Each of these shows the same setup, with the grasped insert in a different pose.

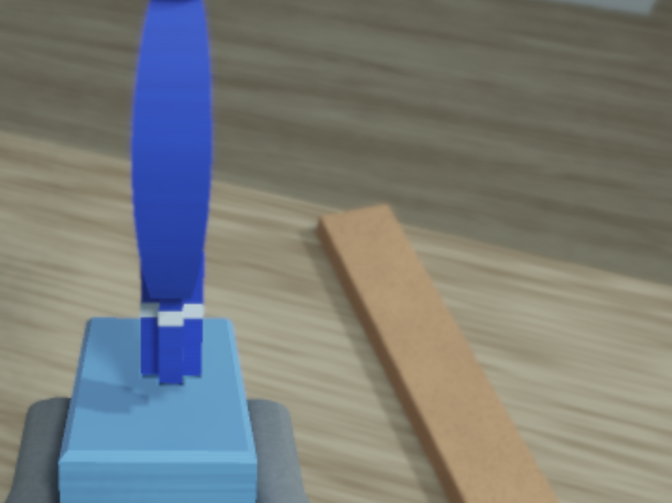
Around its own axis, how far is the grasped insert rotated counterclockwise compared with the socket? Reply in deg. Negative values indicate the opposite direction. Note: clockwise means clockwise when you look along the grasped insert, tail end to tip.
-2
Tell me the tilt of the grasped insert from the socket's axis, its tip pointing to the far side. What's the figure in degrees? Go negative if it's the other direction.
3
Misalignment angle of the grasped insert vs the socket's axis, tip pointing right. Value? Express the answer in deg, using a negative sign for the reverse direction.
0
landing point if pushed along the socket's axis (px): [170, 411]

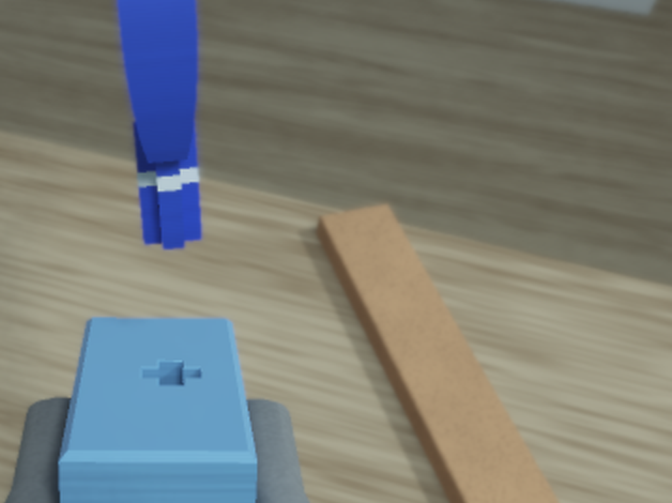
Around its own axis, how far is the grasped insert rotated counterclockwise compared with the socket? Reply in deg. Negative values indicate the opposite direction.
3
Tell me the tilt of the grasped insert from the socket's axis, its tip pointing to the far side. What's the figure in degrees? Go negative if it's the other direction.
5
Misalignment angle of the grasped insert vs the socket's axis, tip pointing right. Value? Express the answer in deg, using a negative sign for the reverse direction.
5
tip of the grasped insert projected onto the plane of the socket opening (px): [170, 377]

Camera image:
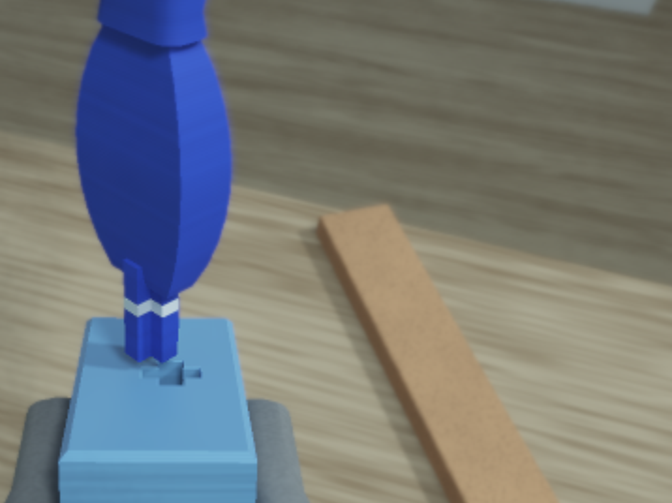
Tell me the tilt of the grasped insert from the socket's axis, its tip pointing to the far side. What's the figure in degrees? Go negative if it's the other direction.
13
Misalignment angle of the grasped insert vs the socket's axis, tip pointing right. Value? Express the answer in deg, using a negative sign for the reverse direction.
0
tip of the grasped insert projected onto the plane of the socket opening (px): [151, 362]

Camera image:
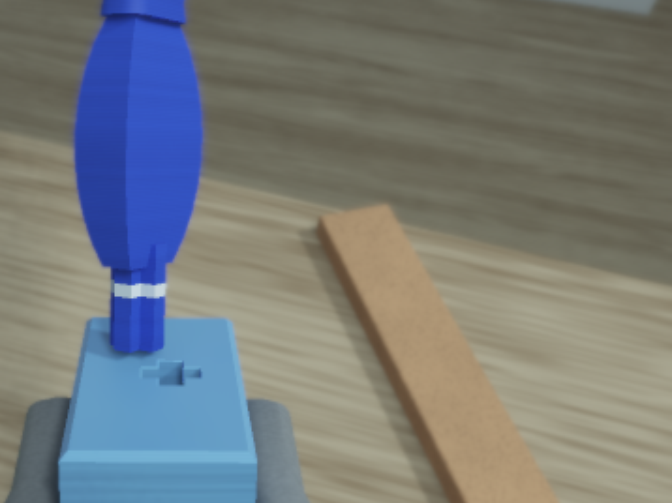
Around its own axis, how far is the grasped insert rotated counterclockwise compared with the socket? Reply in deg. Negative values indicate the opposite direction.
-32
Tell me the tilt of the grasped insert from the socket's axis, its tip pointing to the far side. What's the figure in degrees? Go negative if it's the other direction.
-11
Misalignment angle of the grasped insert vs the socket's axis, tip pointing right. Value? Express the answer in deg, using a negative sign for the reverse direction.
-1
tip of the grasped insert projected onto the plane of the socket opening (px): [136, 352]

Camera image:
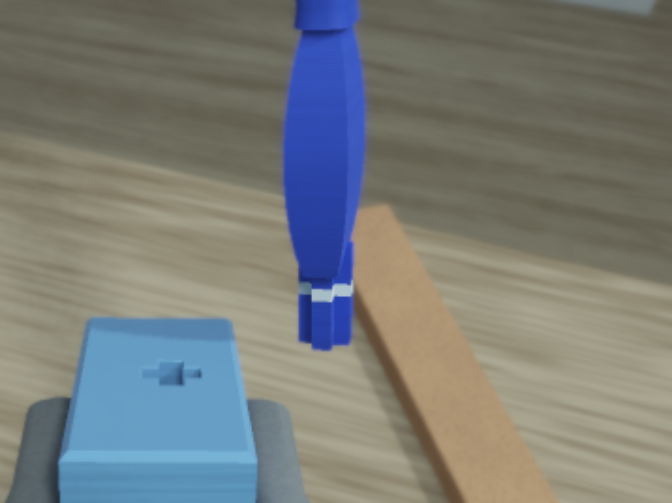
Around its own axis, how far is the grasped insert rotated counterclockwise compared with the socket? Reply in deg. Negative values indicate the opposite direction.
-17
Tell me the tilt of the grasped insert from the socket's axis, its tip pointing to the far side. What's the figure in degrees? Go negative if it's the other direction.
2
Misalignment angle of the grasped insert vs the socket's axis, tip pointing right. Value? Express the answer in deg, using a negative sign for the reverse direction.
4
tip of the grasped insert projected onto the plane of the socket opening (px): [325, 343]

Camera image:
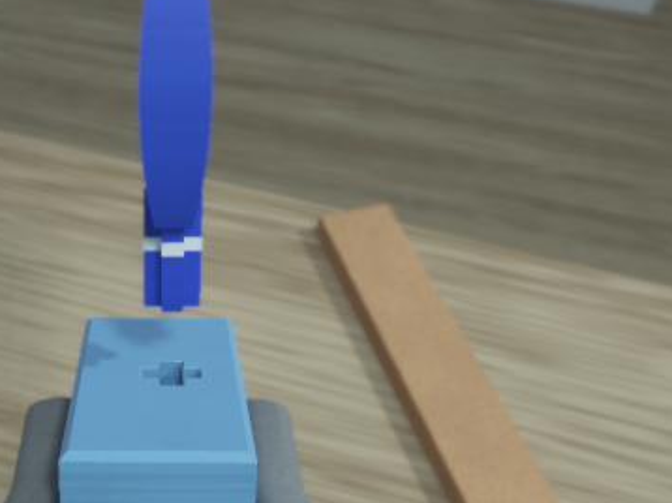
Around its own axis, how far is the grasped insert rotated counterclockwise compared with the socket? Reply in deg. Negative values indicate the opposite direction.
0
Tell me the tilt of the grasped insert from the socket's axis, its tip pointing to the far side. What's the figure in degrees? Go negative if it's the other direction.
0
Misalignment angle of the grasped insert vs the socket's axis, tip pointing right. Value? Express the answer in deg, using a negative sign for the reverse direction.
0
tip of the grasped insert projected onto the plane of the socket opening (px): [170, 372]

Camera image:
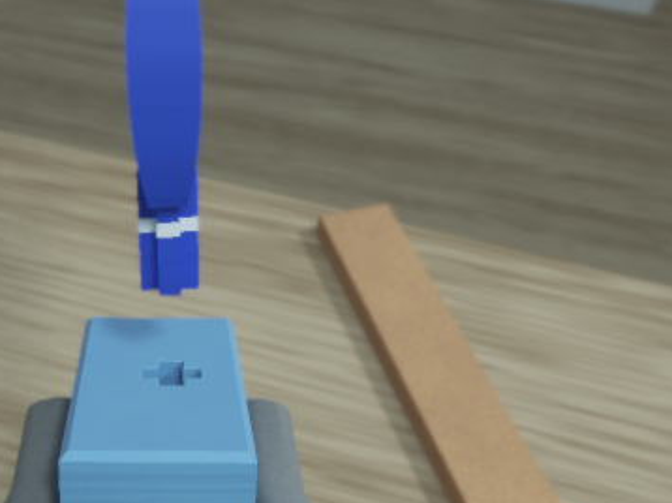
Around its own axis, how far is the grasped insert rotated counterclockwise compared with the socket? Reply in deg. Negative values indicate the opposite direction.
0
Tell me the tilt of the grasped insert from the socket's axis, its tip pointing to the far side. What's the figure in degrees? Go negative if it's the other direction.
0
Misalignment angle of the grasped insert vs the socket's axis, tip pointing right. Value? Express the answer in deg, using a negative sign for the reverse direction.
2
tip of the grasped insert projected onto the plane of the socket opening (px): [168, 380]

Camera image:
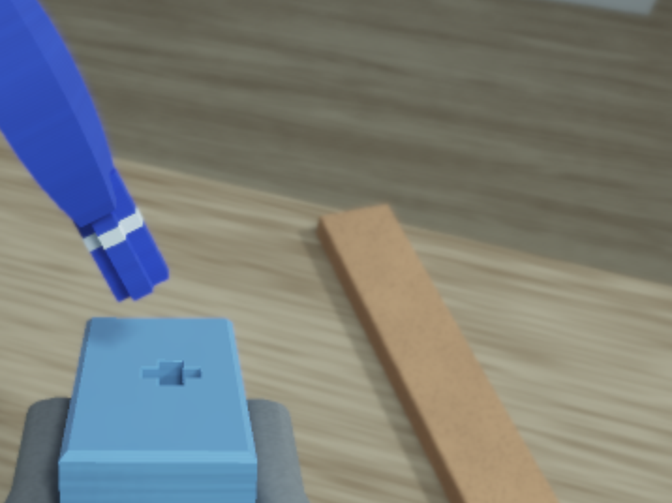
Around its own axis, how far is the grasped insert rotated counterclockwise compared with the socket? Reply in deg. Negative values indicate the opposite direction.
0
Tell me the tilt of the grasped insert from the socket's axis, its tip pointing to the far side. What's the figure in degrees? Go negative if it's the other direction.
1
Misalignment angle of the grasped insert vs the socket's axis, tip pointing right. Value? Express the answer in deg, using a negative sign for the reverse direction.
27
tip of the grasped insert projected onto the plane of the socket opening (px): [144, 383]
